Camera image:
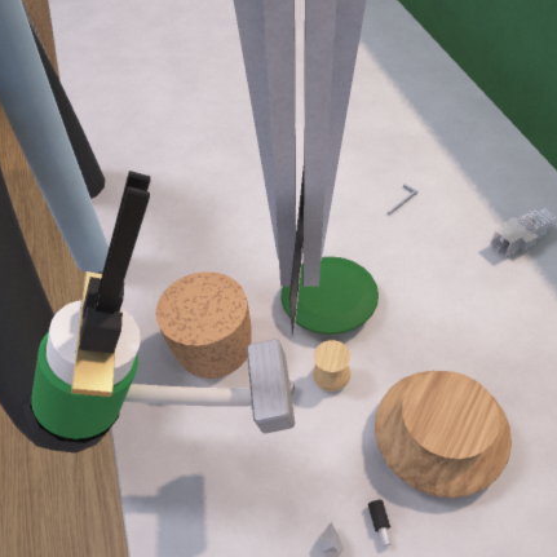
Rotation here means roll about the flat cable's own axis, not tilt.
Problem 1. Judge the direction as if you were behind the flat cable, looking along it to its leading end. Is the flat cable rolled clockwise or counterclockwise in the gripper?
clockwise
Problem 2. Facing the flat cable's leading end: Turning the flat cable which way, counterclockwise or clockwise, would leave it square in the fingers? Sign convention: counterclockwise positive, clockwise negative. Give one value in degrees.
-6
